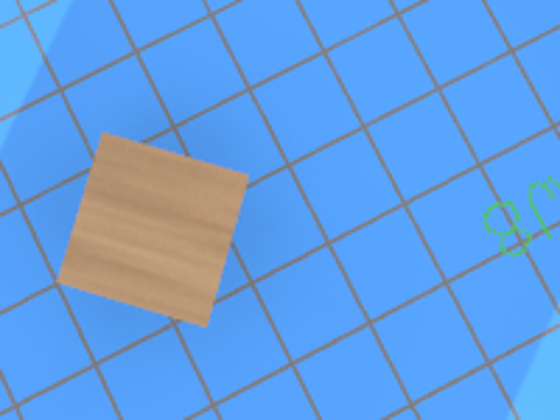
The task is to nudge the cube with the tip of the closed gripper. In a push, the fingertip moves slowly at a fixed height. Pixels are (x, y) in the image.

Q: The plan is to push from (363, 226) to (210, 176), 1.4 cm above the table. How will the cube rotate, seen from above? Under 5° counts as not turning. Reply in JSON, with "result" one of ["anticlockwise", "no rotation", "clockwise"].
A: {"result": "anticlockwise"}
